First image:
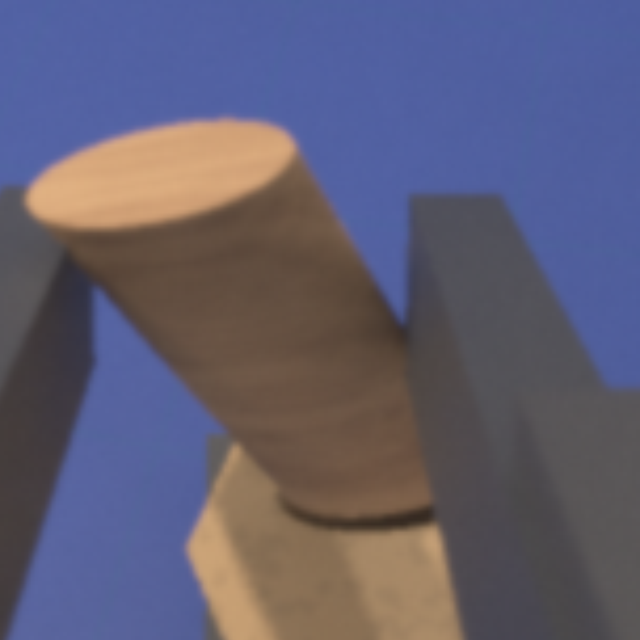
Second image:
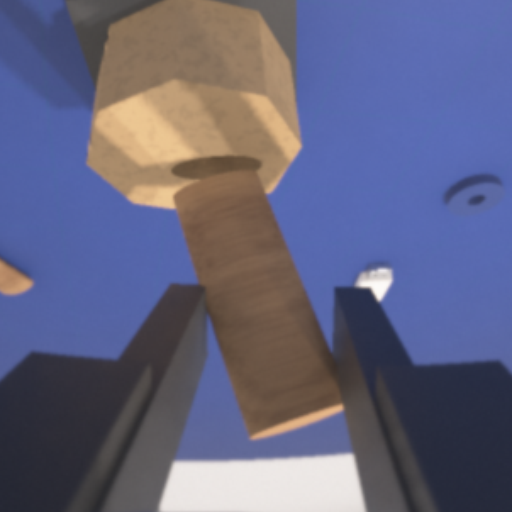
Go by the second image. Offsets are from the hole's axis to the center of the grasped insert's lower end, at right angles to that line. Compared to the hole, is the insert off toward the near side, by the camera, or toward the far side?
Toward the near side, 1.4 mm.
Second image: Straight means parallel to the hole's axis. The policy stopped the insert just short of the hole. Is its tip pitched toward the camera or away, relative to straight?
Its tip is pitched away from the camera.
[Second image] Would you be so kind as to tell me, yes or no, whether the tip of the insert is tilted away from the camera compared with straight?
Yes
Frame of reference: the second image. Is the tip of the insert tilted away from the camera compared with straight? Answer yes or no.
yes
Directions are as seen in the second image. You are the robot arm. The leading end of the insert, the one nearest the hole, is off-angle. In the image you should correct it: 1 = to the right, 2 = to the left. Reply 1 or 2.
1
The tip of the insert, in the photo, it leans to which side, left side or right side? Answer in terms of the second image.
left
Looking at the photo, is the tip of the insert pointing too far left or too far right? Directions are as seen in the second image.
It's pointing too far left.
